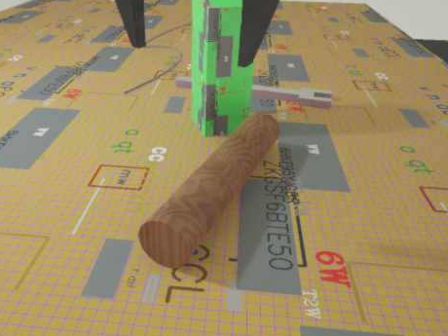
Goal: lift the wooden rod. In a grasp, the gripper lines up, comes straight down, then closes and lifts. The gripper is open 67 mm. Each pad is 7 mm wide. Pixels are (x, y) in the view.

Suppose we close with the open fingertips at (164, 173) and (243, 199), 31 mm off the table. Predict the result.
It slips out of the fingers as they lift.
